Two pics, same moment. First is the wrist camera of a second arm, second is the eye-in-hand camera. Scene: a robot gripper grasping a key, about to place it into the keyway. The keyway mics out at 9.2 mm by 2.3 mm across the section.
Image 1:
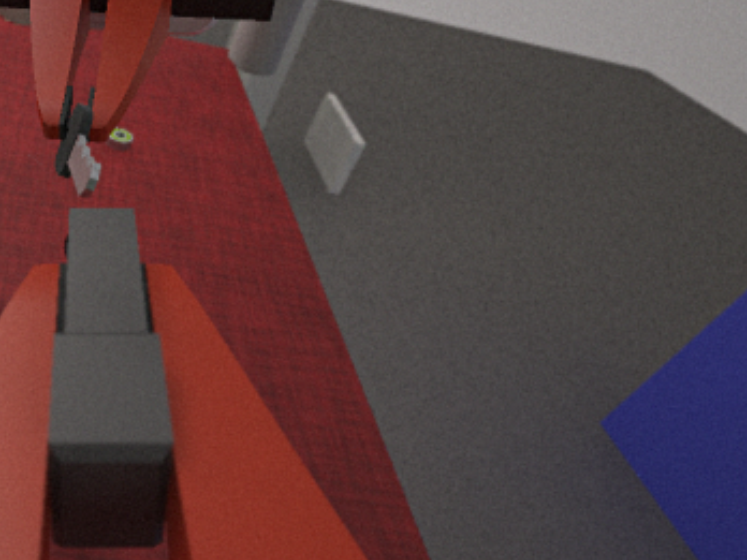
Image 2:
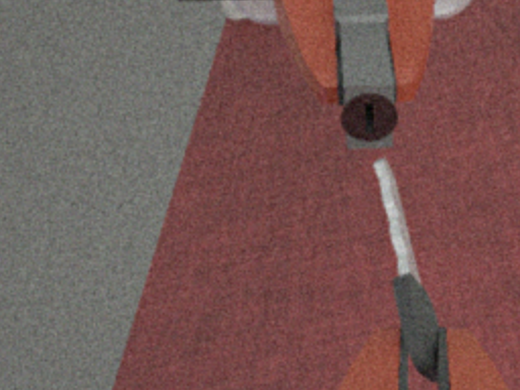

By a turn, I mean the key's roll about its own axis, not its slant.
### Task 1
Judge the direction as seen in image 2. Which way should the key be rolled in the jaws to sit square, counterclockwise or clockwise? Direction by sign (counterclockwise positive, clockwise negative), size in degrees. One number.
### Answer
-19
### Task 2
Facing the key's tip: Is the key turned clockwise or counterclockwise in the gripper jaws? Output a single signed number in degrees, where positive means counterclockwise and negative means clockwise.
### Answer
-19
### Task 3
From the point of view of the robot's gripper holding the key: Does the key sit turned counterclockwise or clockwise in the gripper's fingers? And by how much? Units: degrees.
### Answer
Counterclockwise, 19°
